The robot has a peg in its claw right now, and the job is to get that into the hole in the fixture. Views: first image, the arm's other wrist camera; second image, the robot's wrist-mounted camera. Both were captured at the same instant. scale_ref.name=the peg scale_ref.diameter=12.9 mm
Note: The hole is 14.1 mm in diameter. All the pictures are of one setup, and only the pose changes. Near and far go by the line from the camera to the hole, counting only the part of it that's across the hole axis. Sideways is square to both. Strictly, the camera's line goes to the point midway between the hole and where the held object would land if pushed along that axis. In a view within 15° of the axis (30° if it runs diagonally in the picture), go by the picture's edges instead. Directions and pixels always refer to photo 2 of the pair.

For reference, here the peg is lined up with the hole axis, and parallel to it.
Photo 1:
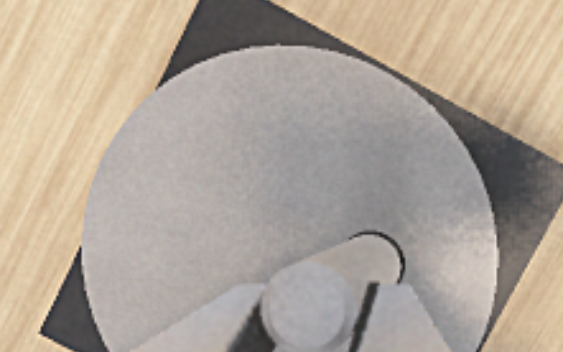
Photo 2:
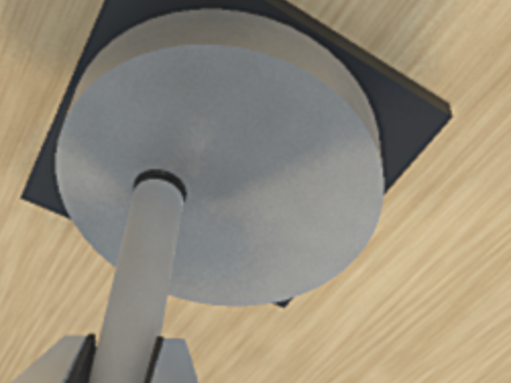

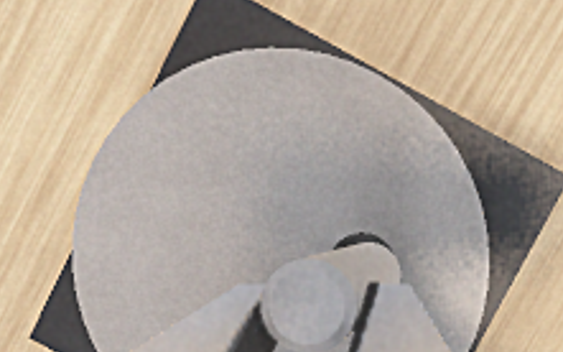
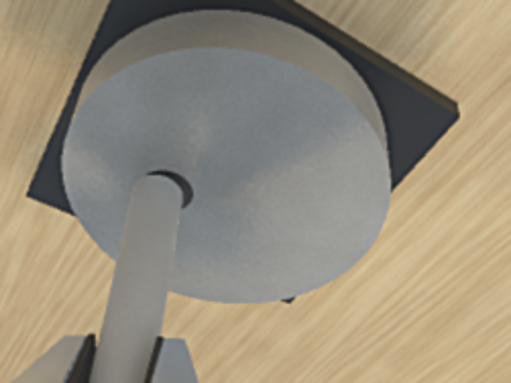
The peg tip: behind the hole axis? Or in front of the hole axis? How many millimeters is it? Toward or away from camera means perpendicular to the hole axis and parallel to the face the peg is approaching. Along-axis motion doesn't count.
In front, 1 mm

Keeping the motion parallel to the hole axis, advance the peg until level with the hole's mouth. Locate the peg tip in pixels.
(159,187)

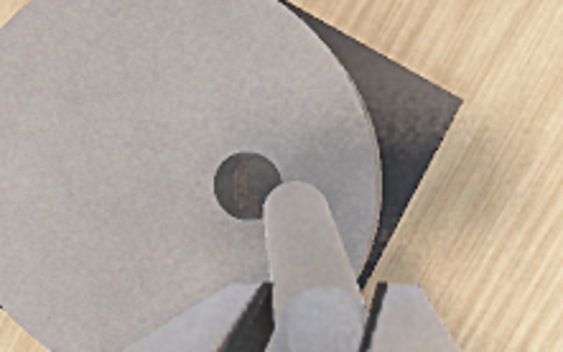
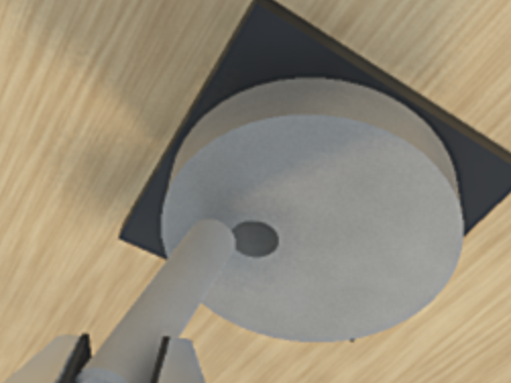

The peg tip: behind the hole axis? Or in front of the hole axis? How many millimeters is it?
In front, 4 mm

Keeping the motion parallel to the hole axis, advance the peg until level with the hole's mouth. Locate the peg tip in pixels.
(216,223)

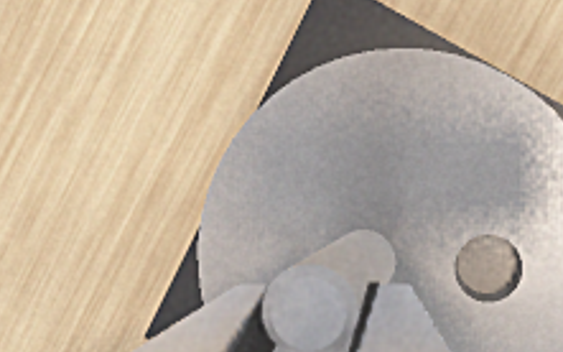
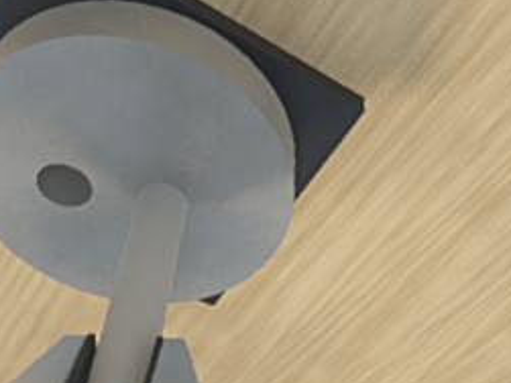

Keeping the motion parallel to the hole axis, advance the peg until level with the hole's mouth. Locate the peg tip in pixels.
(163,196)

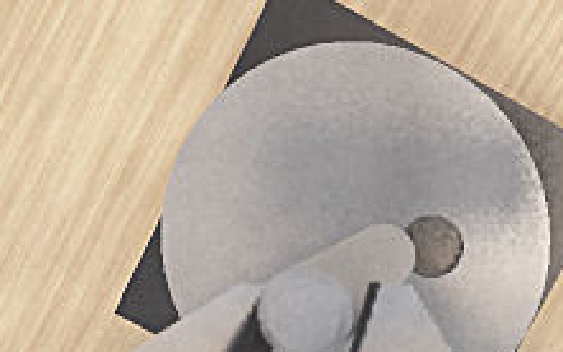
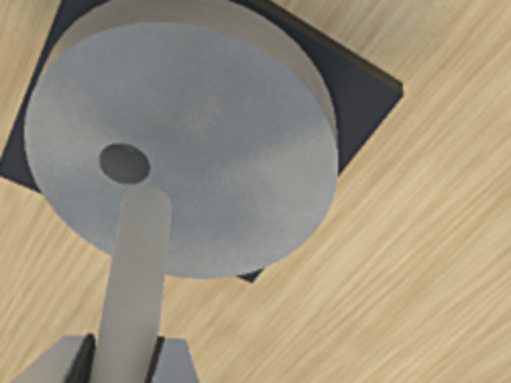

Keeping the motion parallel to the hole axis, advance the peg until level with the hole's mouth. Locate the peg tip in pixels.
(155,164)

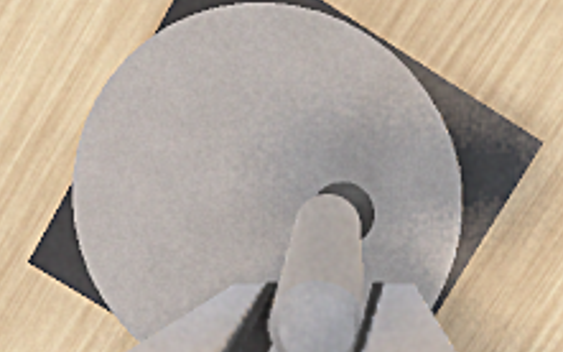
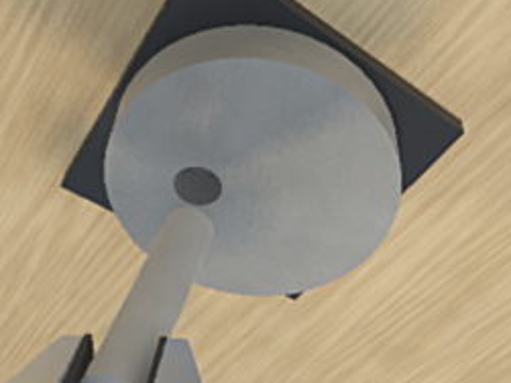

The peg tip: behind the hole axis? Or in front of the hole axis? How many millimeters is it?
In front, 2 mm

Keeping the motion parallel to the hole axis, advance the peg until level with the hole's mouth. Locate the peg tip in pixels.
(198,182)
